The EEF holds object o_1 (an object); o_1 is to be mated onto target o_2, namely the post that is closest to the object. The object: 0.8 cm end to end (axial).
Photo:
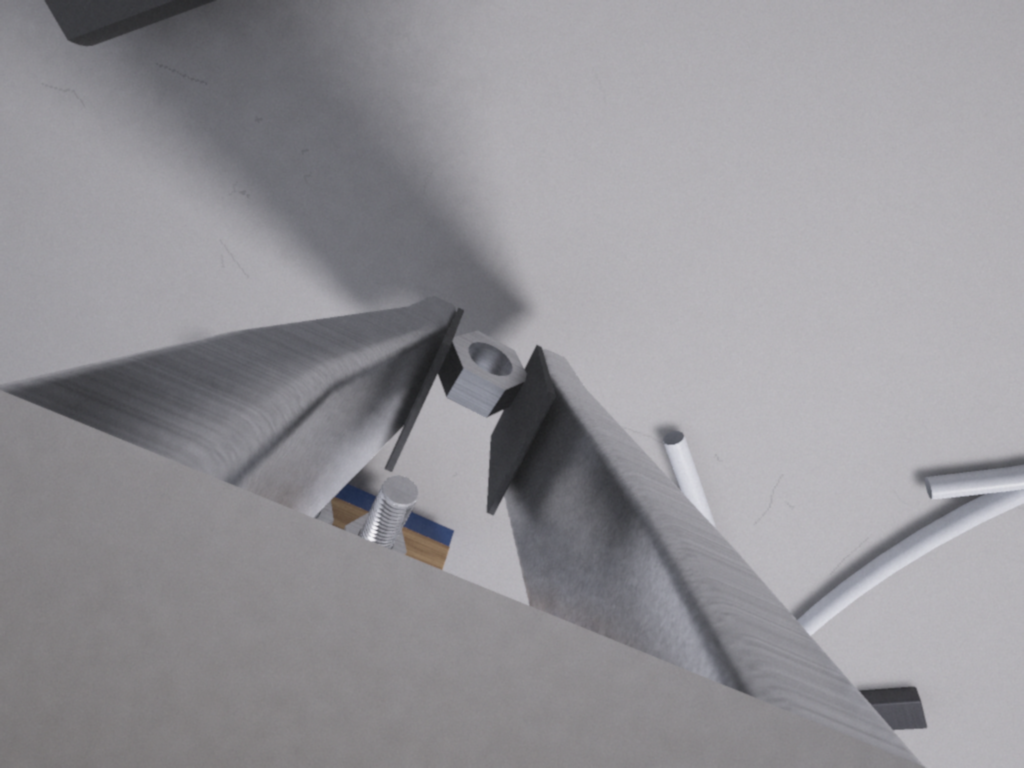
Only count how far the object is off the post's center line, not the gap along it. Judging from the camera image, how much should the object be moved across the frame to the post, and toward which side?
4.0 mm toward the left
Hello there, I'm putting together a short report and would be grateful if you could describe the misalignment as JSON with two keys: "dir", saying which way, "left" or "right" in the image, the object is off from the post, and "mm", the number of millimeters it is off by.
{"dir": "right", "mm": 4.0}
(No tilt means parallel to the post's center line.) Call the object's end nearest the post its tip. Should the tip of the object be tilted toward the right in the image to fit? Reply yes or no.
yes
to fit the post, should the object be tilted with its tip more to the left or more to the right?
right
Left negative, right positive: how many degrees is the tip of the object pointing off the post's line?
-3°
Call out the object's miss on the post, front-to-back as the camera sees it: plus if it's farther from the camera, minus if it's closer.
-2.0 mm
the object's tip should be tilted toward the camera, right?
no
